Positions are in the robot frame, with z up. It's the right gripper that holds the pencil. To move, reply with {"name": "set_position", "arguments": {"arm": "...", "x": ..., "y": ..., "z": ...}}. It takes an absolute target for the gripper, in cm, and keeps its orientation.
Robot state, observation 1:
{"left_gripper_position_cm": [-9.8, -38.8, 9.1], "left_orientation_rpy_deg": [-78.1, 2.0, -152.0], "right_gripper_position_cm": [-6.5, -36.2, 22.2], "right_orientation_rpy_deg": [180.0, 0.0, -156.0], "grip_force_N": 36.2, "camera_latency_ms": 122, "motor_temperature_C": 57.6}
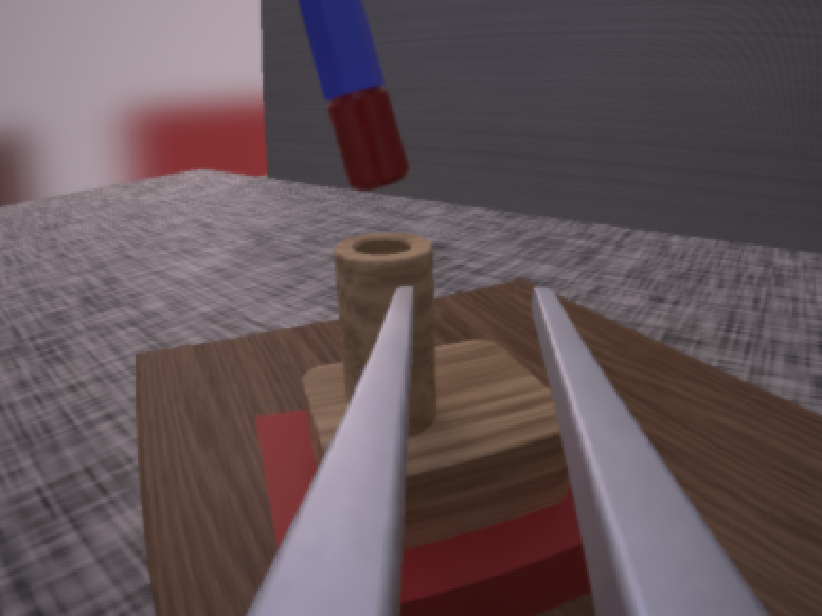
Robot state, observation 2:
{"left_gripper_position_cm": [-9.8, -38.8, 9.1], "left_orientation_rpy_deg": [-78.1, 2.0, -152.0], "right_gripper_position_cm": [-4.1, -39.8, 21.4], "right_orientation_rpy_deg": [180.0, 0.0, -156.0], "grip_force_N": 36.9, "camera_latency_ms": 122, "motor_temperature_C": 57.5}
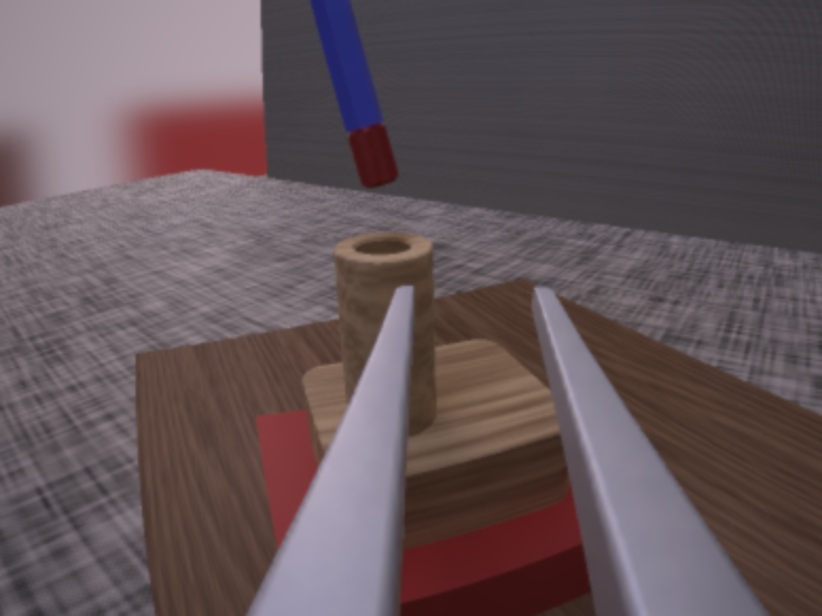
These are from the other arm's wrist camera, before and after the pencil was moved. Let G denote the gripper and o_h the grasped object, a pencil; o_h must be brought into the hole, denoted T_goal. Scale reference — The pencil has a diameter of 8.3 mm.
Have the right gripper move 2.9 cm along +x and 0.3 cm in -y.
{"name": "set_position", "arguments": {"arm": "right", "x": -1.2, "y": -40.1, "z": 21.4}}

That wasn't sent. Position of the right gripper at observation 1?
[-6.5, -36.2, 22.2]
